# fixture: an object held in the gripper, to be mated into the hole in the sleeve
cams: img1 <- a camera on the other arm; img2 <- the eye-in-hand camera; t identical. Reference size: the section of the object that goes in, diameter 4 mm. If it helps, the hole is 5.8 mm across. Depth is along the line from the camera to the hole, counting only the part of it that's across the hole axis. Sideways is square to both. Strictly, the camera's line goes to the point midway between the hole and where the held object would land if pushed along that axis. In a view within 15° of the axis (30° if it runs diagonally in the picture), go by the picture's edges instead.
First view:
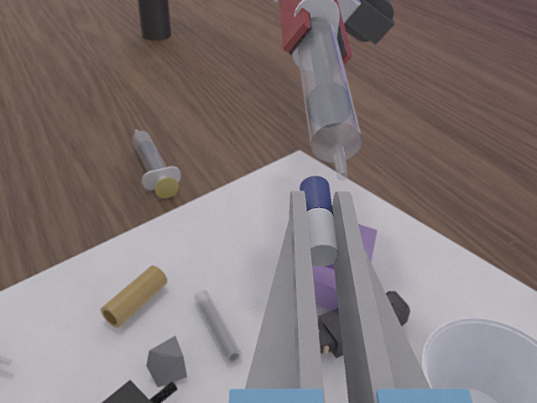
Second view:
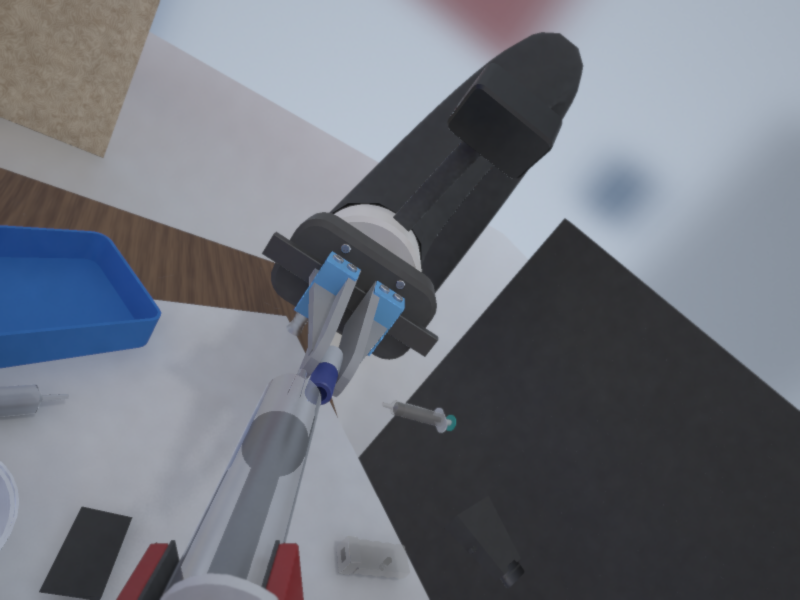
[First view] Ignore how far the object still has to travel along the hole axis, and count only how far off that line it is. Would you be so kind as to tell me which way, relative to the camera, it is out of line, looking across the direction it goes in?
Toward the camera
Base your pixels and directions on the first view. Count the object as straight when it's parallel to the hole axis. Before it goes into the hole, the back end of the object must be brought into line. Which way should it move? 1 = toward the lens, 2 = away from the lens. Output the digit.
2
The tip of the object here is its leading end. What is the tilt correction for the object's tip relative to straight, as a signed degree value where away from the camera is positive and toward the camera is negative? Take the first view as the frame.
-2°
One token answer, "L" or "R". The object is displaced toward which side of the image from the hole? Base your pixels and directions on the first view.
R
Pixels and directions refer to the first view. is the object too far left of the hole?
no
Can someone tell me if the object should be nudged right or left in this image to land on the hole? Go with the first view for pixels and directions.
It should be nudged left.
